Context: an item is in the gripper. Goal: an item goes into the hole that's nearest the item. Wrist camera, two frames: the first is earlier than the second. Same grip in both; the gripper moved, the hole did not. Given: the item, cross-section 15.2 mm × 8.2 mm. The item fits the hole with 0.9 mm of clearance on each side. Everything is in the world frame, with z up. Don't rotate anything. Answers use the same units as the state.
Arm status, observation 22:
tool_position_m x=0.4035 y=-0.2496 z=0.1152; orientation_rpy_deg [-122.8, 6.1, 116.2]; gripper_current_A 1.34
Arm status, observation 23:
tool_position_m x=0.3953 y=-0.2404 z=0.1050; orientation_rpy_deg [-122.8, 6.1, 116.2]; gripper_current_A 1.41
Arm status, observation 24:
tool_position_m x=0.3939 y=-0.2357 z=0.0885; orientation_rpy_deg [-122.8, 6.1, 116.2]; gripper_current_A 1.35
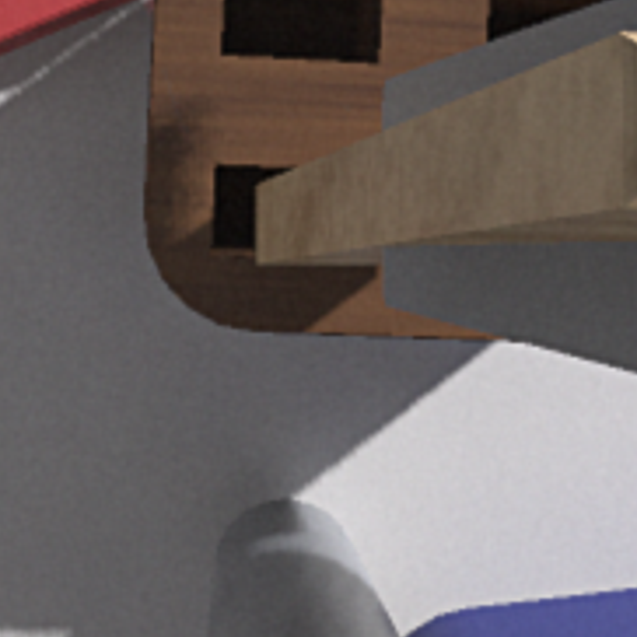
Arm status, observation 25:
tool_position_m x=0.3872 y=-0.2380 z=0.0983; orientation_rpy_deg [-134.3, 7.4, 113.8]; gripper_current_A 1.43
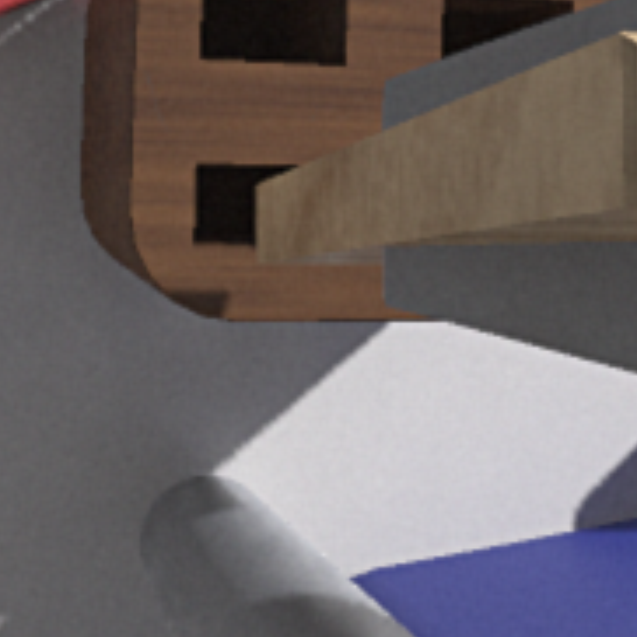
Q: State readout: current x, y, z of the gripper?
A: x=0.3872 y=-0.2380 z=0.0983

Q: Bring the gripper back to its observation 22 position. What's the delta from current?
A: x=0.0163 y=-0.0116 z=0.0169
